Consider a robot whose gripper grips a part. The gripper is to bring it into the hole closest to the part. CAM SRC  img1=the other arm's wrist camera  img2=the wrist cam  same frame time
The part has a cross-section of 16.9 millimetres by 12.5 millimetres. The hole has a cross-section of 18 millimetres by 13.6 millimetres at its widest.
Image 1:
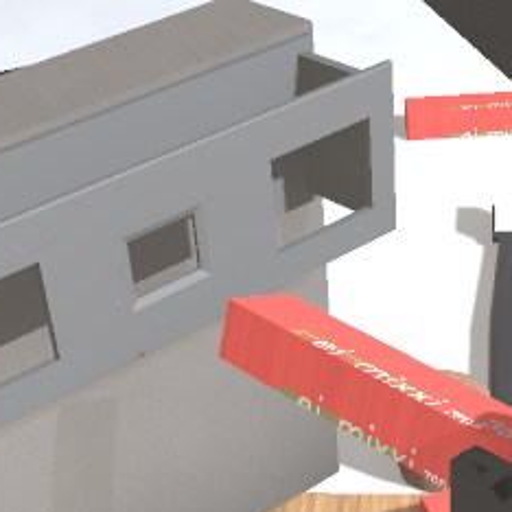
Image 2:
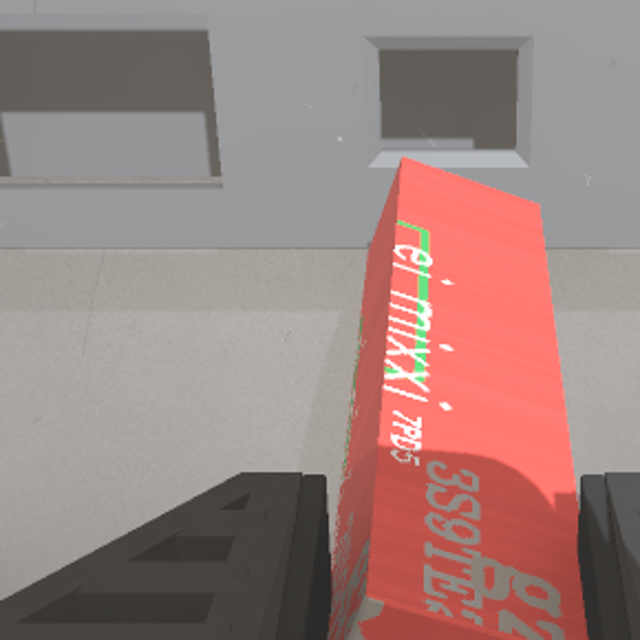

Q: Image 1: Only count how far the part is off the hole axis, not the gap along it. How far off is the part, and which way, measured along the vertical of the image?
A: 4 mm toward the bottom
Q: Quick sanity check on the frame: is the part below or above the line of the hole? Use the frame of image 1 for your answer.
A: Below
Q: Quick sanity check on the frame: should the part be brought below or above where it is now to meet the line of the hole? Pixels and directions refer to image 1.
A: Above
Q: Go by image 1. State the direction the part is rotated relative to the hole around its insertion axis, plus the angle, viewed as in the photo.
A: clockwise, 20°
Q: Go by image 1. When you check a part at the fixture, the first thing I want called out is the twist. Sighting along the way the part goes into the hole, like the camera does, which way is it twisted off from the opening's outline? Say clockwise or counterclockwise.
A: clockwise
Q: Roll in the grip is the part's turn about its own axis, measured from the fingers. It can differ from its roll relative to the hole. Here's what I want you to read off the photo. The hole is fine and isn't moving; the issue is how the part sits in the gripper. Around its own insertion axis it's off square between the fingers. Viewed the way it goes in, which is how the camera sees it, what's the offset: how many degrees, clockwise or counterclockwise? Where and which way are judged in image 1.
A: 20 degrees clockwise
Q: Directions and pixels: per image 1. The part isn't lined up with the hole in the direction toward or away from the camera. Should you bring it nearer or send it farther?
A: Nearer
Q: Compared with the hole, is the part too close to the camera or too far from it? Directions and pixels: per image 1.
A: Too far
